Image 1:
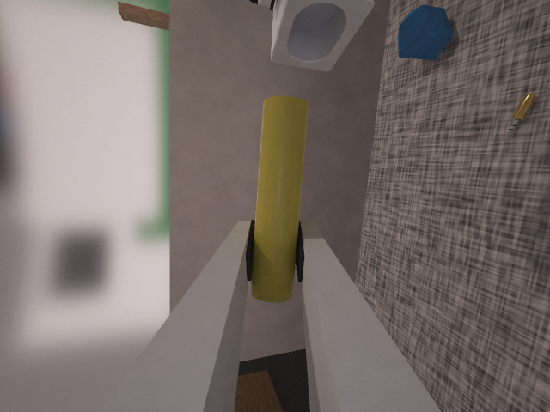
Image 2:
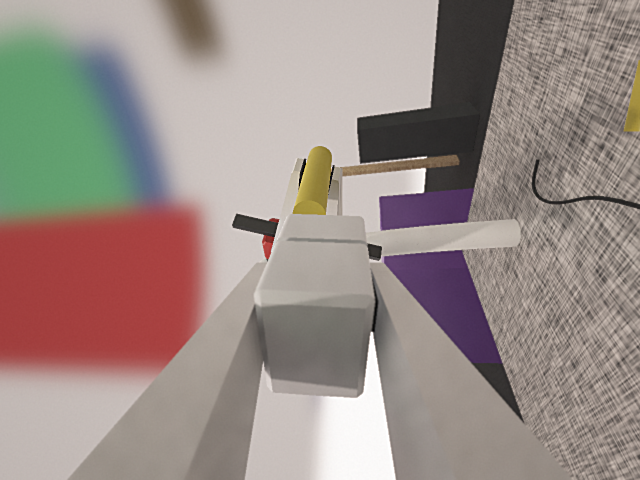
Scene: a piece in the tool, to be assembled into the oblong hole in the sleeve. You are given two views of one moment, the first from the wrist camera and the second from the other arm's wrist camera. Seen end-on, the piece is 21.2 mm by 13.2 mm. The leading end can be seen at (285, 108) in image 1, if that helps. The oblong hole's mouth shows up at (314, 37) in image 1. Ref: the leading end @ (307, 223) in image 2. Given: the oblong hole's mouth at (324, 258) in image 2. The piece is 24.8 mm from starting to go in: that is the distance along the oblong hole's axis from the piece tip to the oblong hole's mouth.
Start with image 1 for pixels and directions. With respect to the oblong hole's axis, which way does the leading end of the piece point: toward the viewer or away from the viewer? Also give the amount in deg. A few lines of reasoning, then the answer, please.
If it were straight, the piece would be seen about 64° from end-on
It's seen about 72° from end-on
Its tail end leans 72 - 64 = 8° away from the viewer, so its leading end points toward the viewer
Answer: Toward, 8°
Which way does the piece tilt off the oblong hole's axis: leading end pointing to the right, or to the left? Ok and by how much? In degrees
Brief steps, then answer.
Leading end at (285, 108)
50 mm back along its center line: (273, 266)
If it were straight, that would be at (278, 273)
The difference has a component of 6.4 px to the left
At about 3.25 px/mm, that's 6.4 / 3.25 = 2.0 mm
Its tail end leans asin(2.0 / 50) = 2° that way, so its leading end points to the right
Answer: Right, 2°
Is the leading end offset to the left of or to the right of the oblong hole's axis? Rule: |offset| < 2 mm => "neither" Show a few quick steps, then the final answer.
Leading end at (285, 108), oblong hole at (314, 37)
Gap along the axis ≈ 24.8 mm
Pushed straight in, it lands at (288, 33)
Its miss has a component of 26.0 px to the left
Scale that way ≈ 3.14 px/mm
Offset = 26.0 / 3.14 = 8.3 mm
Answer: Left
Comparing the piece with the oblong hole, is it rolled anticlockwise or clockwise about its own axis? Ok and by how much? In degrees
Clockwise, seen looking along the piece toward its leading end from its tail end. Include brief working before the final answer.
Across its leading end, its midline runs from (264, 107) to (306, 110)
Matched to the oblong hole, that would run from (264, 105) to (305, 111)
So it's rolled about 11° anticlockwise
Answer: Anticlockwise, 11°
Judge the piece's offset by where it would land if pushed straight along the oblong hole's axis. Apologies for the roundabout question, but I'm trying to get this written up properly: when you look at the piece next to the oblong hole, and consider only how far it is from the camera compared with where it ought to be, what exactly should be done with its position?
Move it farther from the camera
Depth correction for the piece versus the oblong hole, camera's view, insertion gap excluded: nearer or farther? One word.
farther
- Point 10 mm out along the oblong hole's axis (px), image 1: (313, 66)
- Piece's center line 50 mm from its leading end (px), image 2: (317, 169)
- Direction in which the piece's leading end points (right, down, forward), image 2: [-0.08, 0.62, -0.78]
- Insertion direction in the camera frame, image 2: [-0.08, 0.49, -0.87]
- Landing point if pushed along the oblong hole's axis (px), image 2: (299, 255)
